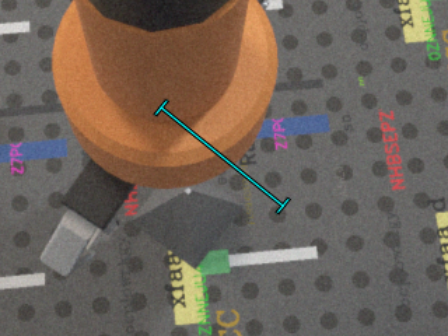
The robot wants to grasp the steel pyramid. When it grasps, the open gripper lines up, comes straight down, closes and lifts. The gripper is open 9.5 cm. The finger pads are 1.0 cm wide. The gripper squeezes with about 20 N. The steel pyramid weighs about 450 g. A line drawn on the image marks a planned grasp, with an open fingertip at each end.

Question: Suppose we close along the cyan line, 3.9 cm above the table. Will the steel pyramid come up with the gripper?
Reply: No
